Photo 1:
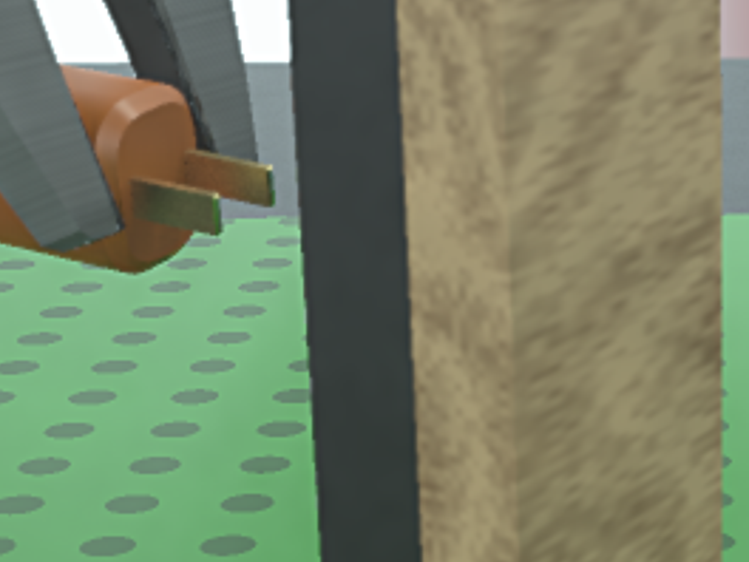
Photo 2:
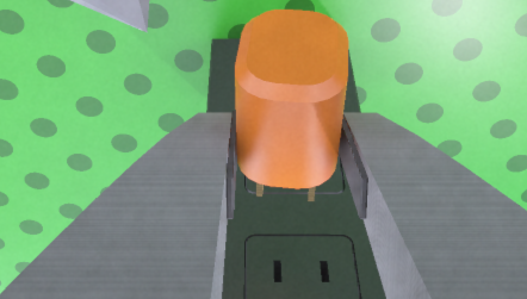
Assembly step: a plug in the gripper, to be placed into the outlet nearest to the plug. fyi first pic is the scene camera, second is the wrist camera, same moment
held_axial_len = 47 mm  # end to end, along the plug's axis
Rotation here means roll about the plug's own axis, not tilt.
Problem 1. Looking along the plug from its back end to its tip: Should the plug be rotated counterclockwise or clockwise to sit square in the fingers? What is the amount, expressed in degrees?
Counterclockwise, 7°
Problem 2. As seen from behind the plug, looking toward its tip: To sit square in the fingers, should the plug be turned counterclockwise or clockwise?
Counterclockwise
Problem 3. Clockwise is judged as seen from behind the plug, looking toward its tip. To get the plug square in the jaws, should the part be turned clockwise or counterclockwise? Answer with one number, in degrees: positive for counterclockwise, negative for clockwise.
7
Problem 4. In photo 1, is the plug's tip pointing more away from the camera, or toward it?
Toward
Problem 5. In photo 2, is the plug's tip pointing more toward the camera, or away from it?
Away
